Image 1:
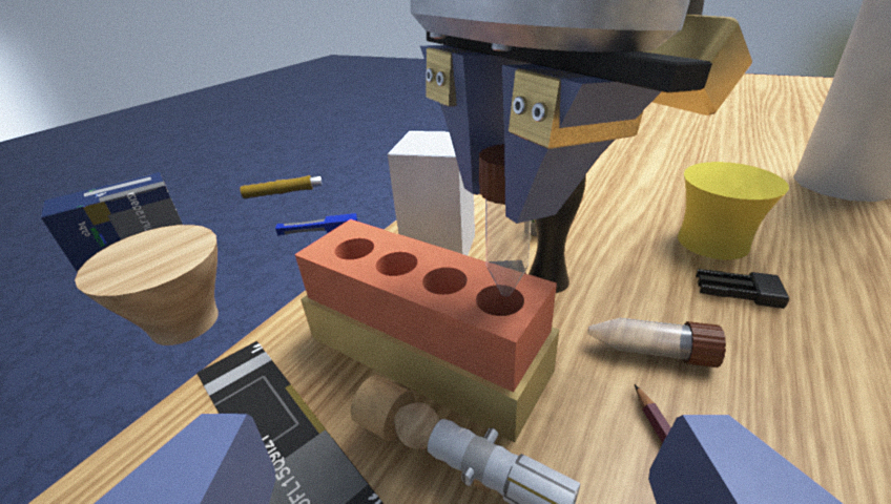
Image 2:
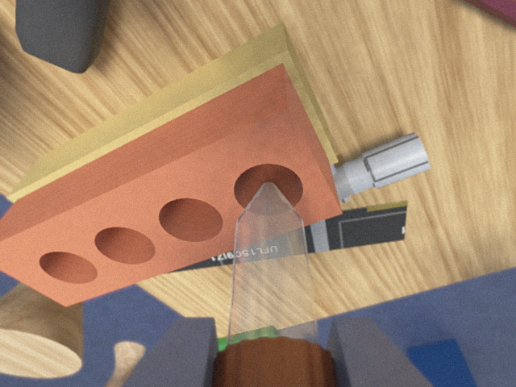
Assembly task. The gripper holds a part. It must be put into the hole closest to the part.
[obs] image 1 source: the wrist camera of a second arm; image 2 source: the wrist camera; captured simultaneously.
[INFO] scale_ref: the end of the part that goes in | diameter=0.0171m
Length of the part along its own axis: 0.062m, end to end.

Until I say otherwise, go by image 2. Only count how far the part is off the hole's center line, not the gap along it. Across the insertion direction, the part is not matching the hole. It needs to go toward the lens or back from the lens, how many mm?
Back from the lens, 3.2 mm.
